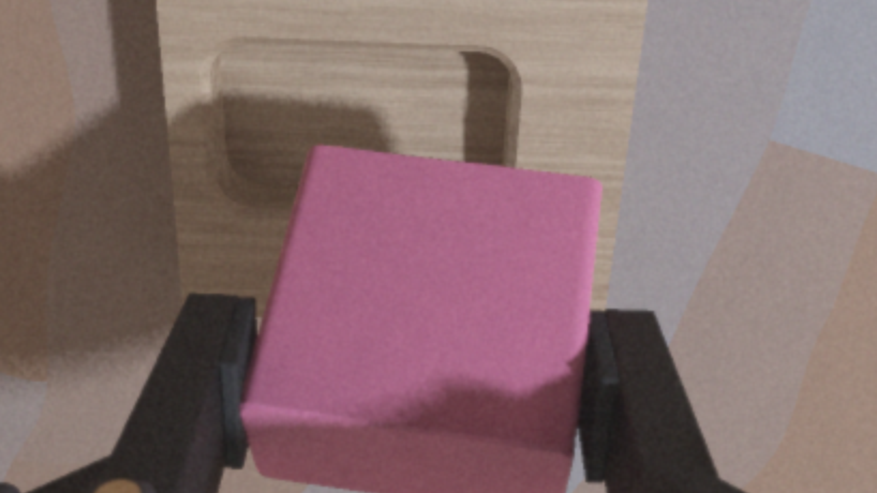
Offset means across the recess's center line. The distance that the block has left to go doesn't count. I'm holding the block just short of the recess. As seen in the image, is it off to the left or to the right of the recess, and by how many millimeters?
To the right, 15.6 mm

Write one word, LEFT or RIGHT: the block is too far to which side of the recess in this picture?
RIGHT

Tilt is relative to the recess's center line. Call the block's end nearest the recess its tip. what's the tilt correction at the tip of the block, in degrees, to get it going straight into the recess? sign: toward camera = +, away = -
-27.1°

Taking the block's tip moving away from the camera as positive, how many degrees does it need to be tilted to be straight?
27.1°

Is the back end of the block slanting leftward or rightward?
It slants leftward.
